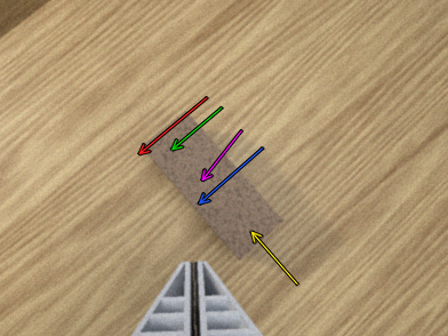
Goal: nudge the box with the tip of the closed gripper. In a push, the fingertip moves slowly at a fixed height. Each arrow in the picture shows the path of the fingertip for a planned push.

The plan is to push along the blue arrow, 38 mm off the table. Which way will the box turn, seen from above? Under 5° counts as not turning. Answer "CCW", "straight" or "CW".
CW
